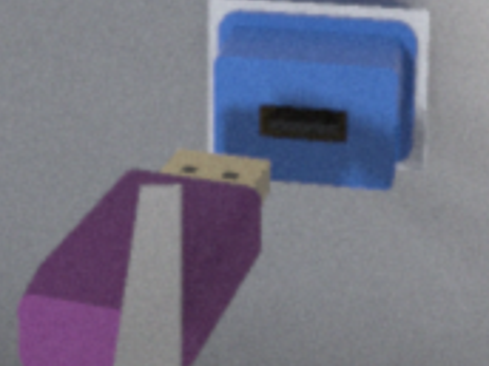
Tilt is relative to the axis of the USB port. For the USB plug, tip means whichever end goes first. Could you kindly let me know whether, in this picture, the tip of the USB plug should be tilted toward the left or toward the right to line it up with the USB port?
The tip should be tilted toward the left.

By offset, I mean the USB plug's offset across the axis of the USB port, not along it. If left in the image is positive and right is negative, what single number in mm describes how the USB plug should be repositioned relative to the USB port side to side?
-7.6 mm

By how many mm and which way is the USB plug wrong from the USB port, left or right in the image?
7.6 mm left

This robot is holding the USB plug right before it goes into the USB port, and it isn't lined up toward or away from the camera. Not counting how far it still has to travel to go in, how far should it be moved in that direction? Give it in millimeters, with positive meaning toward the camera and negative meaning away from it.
-2.1 mm
